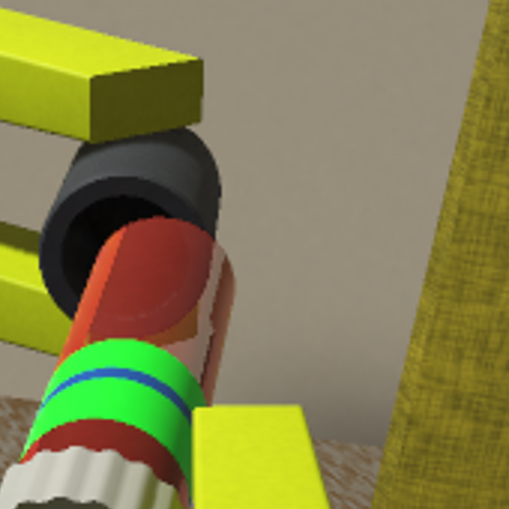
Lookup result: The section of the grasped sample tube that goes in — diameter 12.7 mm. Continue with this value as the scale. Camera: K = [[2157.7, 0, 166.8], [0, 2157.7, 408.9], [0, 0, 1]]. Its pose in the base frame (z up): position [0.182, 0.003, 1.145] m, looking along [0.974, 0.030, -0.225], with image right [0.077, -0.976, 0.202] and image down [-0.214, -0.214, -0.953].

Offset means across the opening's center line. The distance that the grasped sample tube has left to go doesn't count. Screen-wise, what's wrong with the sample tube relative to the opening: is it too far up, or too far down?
It's too far up on the screen.
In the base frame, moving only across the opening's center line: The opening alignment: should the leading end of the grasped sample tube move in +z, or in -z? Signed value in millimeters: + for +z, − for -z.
-8.7
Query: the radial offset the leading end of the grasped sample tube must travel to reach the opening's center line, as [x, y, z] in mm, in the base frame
[0.8, 4.8, -8.7]
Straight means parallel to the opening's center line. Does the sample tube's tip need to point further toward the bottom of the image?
Yes
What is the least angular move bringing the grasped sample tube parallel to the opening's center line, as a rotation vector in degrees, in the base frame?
[0, 7, 2]
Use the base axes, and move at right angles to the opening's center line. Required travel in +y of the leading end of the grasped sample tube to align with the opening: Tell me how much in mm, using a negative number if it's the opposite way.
4.8
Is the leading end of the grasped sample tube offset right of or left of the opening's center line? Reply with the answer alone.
Right
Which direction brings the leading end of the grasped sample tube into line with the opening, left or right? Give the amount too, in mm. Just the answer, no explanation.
Left, 6.4 mm
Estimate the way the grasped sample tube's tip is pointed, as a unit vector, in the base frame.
[0.97, 0.01, 0.23]
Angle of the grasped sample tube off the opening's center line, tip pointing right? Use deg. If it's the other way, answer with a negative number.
3.1
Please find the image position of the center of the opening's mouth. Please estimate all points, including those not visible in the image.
(124, 257)
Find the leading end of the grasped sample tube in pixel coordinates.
(164, 280)
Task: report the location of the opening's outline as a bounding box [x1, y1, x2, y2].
[61, 195, 187, 318]
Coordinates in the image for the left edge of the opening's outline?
(60, 256)
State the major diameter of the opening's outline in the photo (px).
128 px
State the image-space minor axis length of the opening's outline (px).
122 px
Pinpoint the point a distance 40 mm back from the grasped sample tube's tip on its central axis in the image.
(103, 491)
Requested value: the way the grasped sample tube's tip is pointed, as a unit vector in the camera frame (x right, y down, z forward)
[0.11, -0.43, 0.89]
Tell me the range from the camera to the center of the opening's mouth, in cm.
22.8 cm
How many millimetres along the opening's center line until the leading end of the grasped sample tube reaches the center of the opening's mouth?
35.7 mm
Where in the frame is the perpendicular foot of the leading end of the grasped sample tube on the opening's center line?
(94, 361)
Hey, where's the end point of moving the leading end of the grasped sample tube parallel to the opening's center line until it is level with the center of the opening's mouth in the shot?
(185, 187)
